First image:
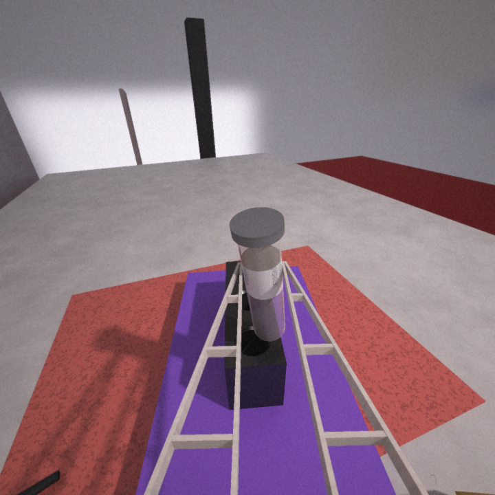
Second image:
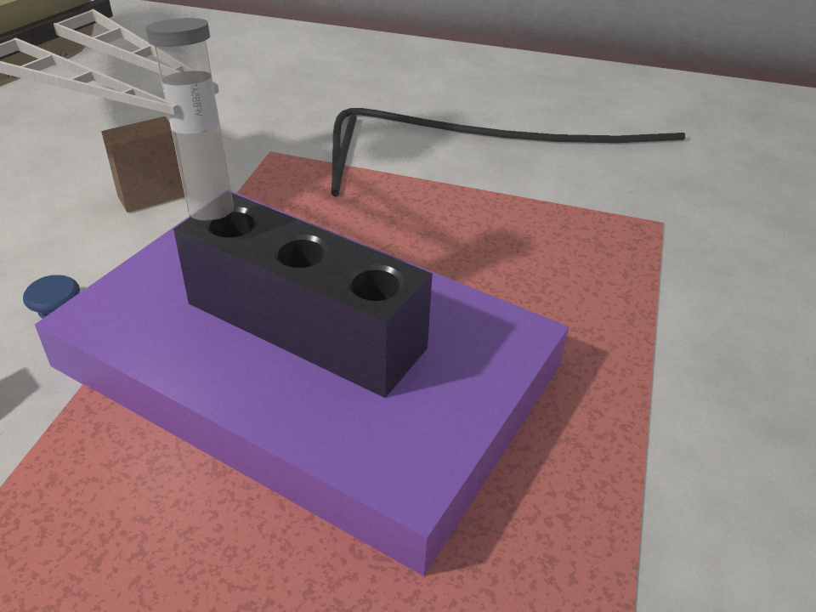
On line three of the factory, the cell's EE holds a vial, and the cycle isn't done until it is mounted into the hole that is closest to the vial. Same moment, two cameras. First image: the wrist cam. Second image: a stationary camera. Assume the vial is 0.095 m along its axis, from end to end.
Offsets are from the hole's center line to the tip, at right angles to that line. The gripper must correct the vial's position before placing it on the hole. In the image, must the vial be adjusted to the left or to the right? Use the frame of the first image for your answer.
To the left
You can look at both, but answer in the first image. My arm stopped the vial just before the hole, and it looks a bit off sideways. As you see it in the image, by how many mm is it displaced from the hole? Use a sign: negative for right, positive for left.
-12.8 mm
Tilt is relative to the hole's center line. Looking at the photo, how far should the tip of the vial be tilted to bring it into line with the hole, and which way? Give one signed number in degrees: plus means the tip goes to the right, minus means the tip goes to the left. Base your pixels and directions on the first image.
-5°
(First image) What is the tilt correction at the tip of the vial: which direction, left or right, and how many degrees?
Left, 5°
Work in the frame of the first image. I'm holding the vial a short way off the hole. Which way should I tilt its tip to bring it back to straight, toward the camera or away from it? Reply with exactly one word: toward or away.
toward
